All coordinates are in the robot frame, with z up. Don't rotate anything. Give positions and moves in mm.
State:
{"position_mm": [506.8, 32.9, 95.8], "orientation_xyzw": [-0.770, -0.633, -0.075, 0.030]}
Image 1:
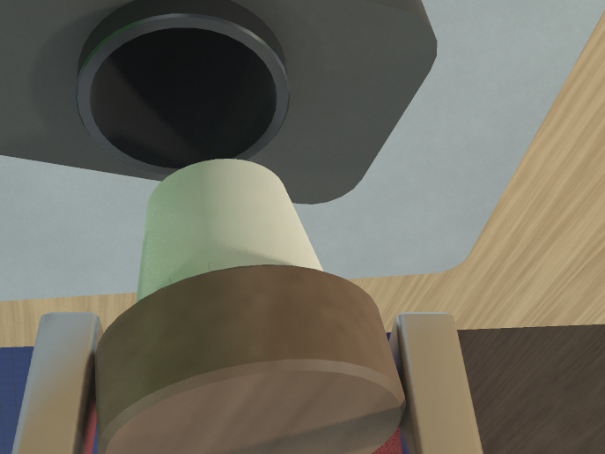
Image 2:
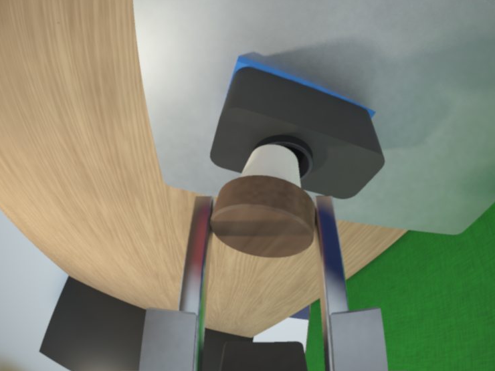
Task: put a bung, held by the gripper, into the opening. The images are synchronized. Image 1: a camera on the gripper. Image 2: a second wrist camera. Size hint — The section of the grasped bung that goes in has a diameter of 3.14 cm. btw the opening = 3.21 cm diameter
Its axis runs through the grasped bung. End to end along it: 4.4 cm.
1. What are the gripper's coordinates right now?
[506.8, 32.9, 95.8]
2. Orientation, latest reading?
[-0.770, -0.633, -0.075, 0.030]
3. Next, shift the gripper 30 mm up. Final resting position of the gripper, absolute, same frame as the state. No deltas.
[506.8, 32.9, 125.8]
